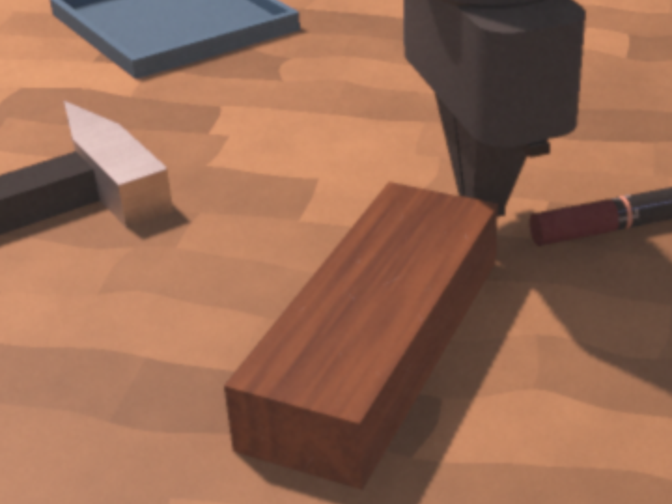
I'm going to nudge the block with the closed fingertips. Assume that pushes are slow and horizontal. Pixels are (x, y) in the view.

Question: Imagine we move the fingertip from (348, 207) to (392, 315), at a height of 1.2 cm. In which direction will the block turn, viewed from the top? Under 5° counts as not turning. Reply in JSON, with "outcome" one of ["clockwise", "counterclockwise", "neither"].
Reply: {"outcome": "clockwise"}

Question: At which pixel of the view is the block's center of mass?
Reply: (377, 316)
